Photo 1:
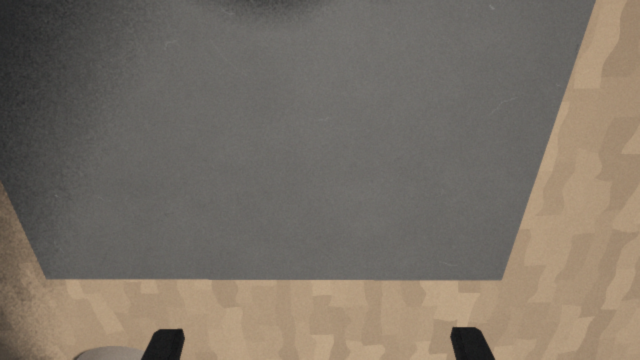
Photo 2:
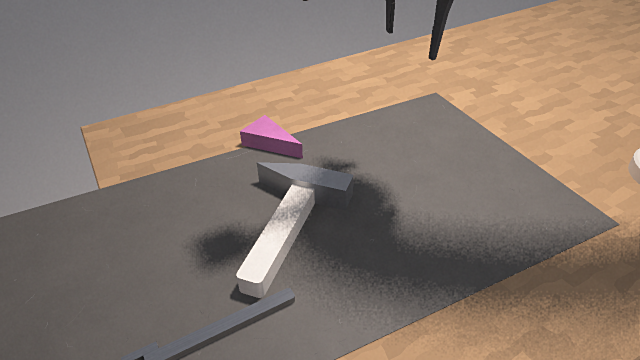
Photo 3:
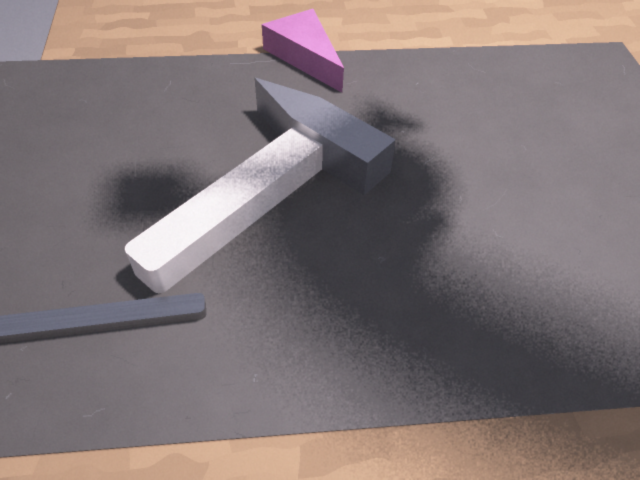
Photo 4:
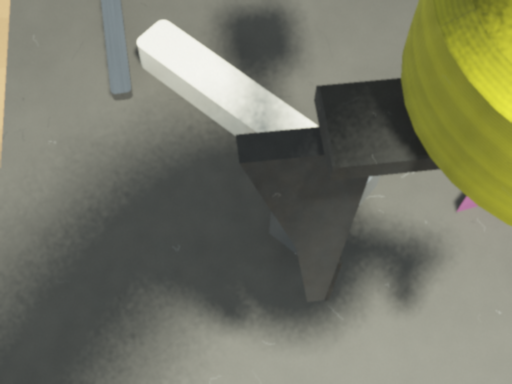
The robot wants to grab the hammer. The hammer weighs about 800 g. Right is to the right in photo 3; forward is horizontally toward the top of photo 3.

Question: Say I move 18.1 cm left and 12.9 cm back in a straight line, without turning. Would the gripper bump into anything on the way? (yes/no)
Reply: no
